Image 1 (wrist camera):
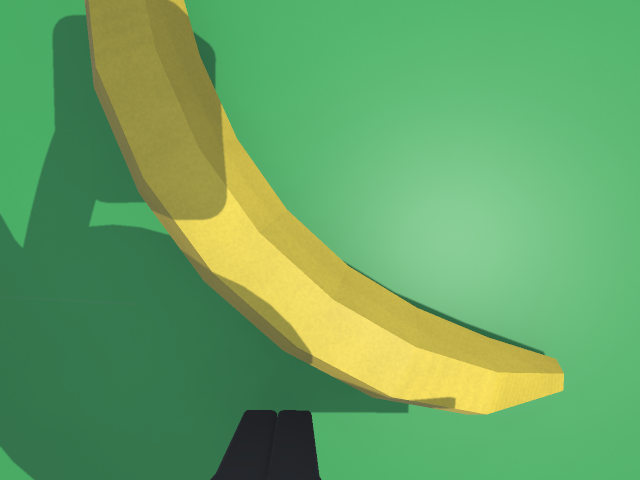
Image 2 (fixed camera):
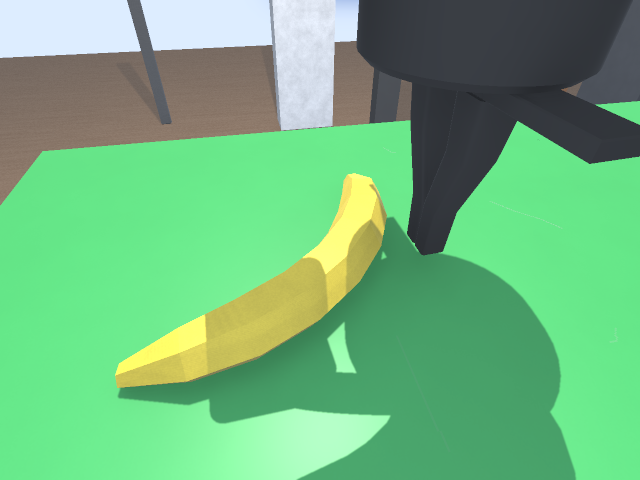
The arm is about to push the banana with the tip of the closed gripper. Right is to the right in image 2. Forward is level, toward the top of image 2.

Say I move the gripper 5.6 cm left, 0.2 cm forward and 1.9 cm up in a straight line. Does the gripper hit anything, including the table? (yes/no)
yes
